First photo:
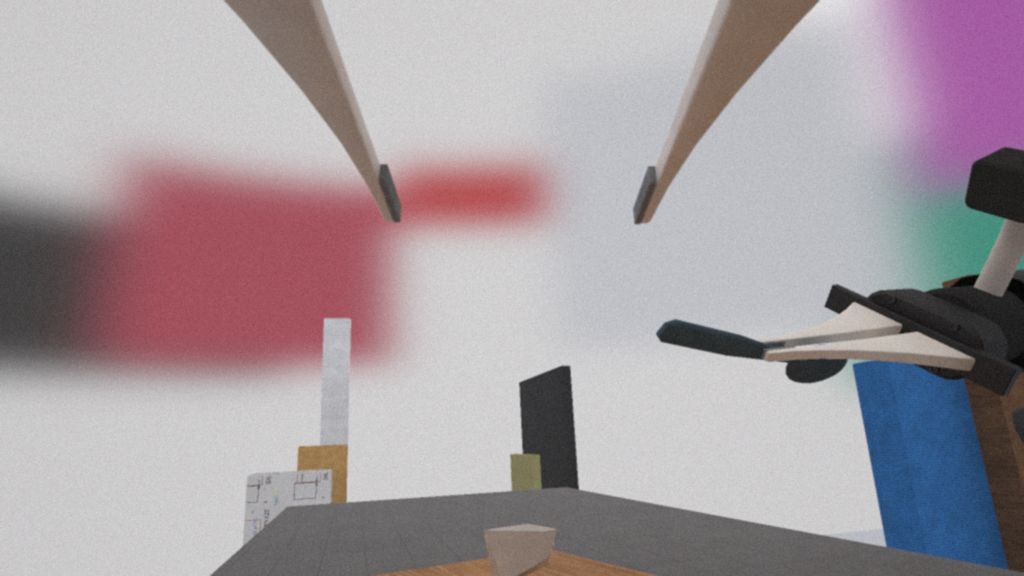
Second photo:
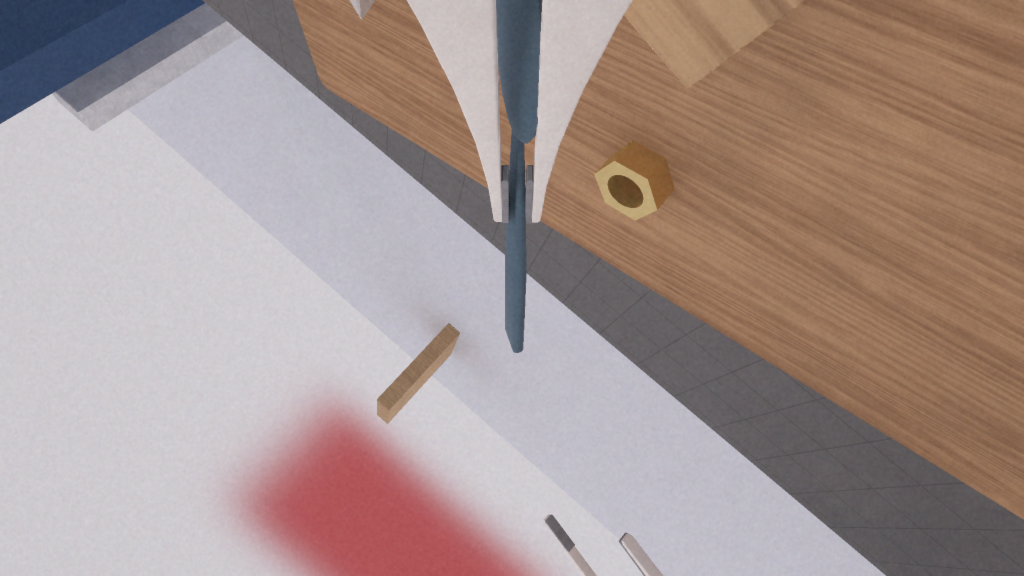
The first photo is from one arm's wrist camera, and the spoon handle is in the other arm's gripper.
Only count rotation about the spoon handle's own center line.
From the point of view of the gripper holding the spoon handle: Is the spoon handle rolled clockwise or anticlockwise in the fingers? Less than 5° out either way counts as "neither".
Anticlockwise

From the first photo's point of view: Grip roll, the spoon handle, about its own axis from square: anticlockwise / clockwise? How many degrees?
Clockwise, 17°

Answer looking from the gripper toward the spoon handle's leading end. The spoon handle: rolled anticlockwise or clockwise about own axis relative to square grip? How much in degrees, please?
Anticlockwise, 17°

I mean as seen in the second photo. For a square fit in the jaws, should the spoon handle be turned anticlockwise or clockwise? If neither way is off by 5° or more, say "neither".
Clockwise

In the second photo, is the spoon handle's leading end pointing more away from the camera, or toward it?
Away
